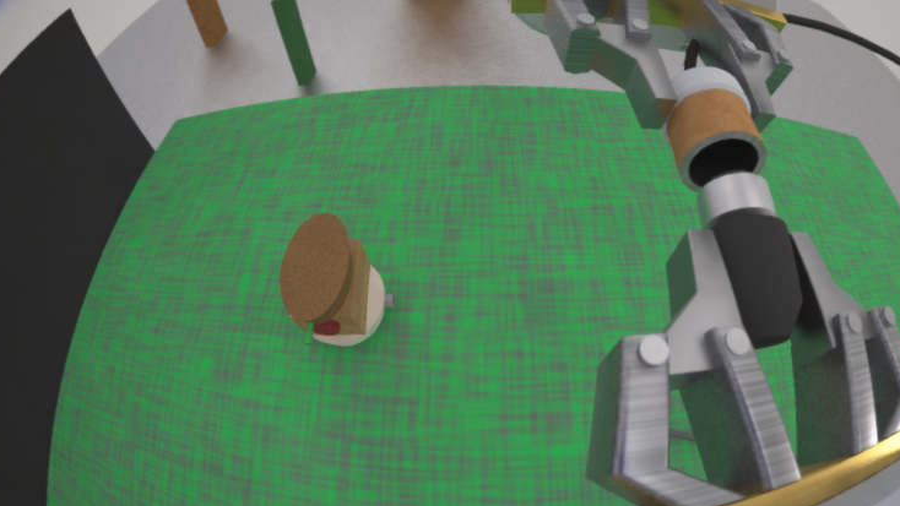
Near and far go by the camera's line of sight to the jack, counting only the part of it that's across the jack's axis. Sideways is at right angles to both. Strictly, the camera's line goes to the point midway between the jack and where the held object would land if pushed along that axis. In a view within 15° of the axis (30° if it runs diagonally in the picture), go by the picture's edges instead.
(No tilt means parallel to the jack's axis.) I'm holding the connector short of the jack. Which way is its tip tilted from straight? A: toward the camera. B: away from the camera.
A
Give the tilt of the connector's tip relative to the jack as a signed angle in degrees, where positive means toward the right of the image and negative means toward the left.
+4°
